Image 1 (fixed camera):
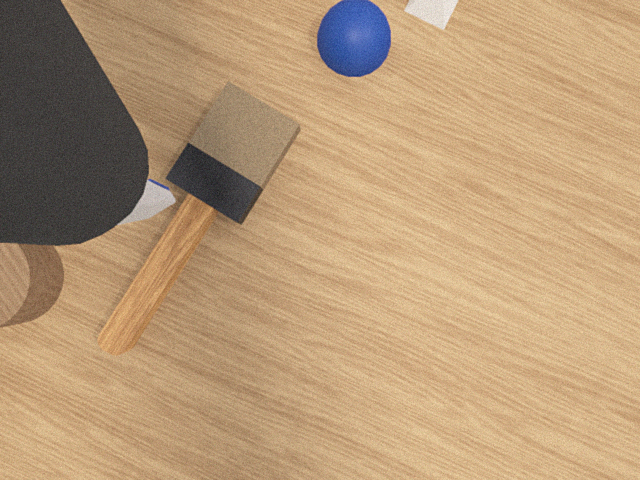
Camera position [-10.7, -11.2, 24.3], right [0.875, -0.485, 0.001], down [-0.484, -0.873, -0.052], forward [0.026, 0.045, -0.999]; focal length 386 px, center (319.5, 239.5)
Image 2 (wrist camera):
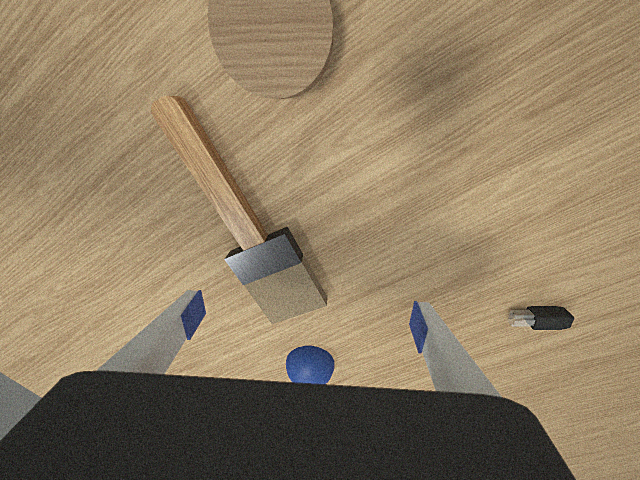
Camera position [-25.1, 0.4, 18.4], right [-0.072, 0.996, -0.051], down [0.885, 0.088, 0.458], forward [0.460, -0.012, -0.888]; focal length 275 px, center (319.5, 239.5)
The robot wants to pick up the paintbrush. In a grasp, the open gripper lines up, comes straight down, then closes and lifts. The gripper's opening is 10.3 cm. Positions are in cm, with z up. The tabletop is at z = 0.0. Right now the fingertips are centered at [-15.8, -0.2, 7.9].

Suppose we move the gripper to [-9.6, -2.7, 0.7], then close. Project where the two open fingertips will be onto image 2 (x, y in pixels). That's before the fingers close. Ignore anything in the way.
[219, 300] and [342, 307]

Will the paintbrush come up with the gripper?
Yes

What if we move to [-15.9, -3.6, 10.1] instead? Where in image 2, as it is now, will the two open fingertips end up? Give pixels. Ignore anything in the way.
[103, 326] and [343, 339]

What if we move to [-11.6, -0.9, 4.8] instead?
[220, 319] and [374, 328]

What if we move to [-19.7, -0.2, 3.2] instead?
[229, 198] and [406, 205]

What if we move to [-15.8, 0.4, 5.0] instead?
[234, 270] and [409, 278]

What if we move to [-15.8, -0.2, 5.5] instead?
[221, 274] and [401, 283]

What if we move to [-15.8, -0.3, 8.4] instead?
[197, 308] and [411, 320]

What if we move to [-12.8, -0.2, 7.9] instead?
[210, 343] and [398, 354]
